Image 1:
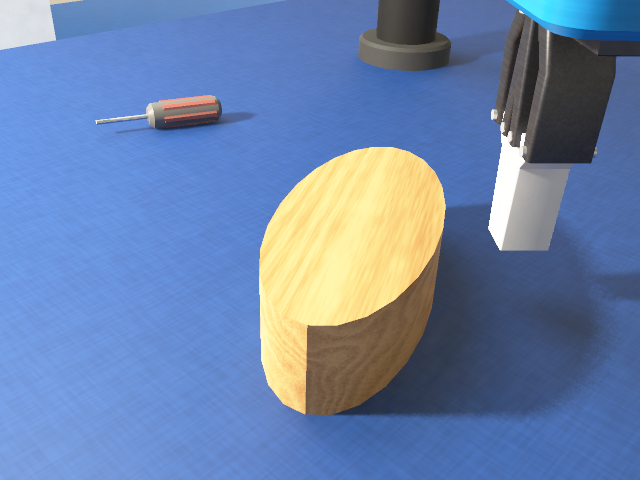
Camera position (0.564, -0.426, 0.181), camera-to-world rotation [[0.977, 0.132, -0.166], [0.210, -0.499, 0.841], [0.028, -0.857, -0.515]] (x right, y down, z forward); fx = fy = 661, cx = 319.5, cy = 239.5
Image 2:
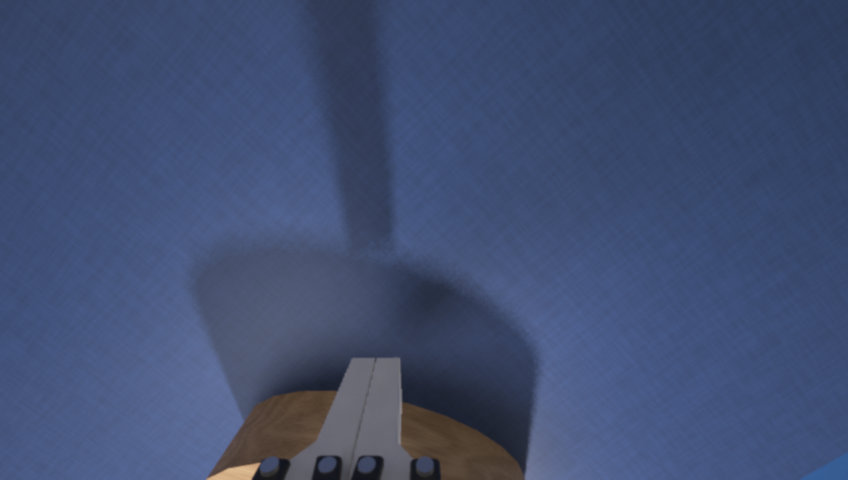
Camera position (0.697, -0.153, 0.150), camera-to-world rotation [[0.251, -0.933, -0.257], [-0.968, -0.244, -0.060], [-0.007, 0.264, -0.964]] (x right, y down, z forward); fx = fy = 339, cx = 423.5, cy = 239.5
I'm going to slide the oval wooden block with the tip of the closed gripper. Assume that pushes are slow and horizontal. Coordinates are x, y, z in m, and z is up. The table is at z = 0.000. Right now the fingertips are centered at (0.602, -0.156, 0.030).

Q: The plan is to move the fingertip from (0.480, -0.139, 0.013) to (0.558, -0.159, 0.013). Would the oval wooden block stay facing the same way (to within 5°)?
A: No.
